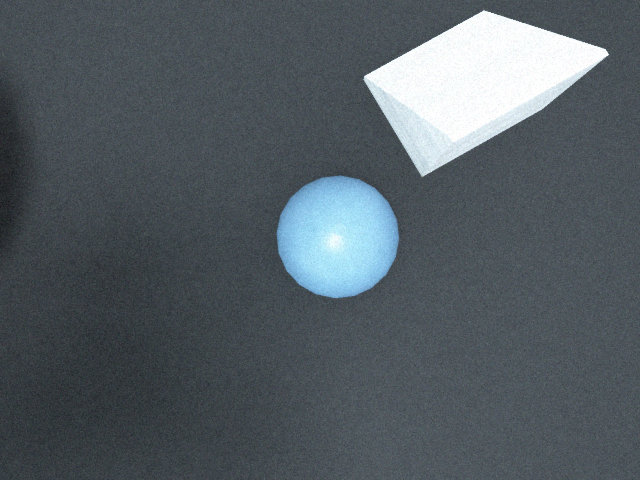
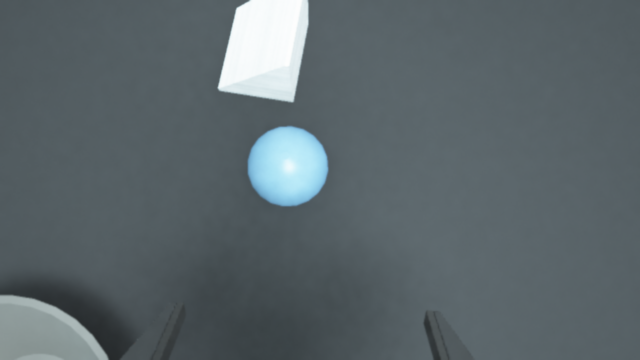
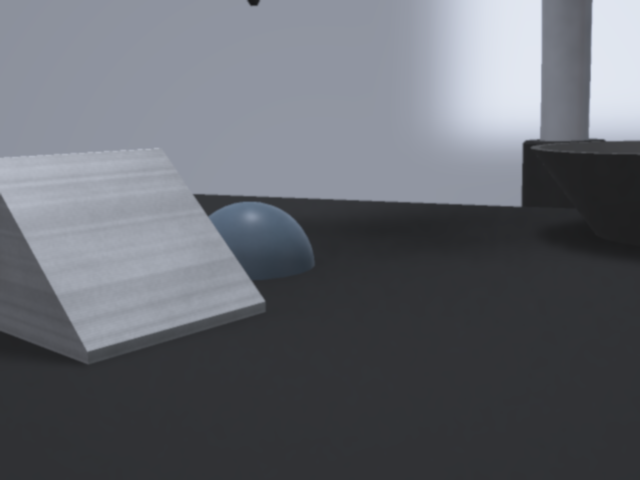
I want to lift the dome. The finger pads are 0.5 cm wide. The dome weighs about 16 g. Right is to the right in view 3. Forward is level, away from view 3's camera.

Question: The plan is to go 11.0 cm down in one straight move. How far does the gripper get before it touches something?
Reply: About 10.5 cm
